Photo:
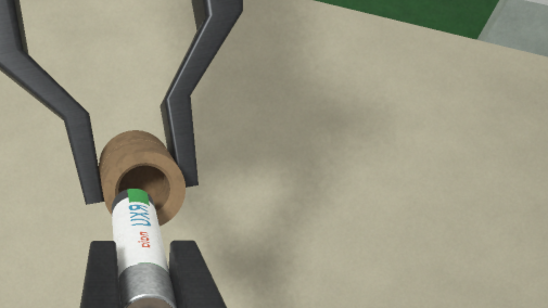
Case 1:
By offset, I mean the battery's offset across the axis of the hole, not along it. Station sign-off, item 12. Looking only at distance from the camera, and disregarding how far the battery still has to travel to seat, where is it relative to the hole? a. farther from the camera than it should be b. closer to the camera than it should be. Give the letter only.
a
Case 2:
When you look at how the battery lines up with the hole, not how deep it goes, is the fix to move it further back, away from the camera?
No
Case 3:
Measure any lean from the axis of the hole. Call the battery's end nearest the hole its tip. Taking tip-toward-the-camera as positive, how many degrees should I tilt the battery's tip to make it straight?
-5.5 degrees
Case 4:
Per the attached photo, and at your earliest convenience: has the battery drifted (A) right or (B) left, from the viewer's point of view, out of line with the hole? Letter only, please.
B
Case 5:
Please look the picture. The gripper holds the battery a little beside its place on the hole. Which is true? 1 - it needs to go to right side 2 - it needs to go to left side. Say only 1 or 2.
1
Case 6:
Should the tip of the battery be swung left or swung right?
It should be swung left.
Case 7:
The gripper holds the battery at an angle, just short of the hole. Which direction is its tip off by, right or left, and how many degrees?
Right, 4.2 degrees
